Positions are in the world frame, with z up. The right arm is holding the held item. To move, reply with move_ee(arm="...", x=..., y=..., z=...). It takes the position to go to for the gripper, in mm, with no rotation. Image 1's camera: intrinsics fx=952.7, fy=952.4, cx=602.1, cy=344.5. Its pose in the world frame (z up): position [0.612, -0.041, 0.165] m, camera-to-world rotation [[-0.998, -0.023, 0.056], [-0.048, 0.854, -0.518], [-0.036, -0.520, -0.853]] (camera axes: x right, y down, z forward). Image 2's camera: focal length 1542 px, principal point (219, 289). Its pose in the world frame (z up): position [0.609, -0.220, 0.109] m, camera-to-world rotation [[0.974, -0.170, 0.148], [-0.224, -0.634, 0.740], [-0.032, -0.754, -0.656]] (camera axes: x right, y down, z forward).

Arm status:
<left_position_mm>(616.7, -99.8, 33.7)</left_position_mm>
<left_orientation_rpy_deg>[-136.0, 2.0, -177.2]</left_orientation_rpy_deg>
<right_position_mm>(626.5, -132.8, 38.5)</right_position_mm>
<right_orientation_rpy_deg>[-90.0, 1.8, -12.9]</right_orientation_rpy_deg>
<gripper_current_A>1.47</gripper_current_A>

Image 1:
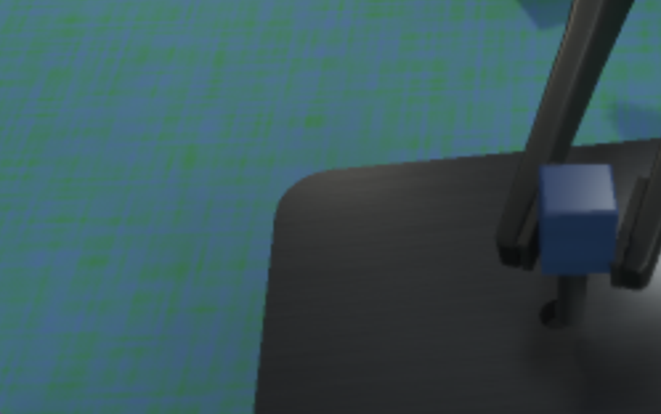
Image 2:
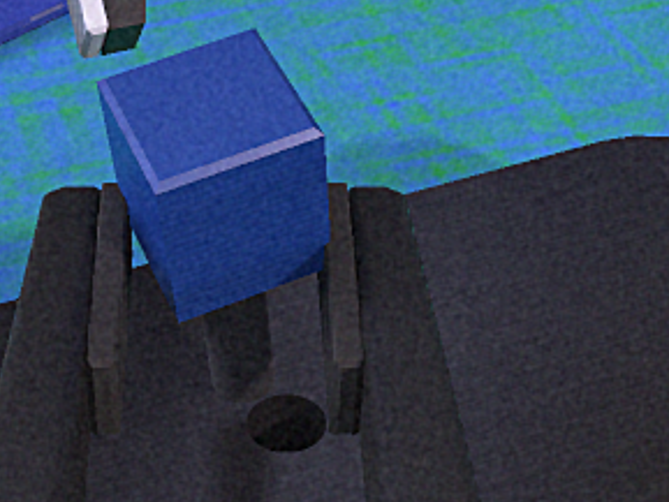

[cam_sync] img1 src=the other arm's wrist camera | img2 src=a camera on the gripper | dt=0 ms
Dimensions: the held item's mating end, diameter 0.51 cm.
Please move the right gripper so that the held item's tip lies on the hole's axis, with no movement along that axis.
move_ee(arm="right", x=629.3, y=-135.4, z=38.5)
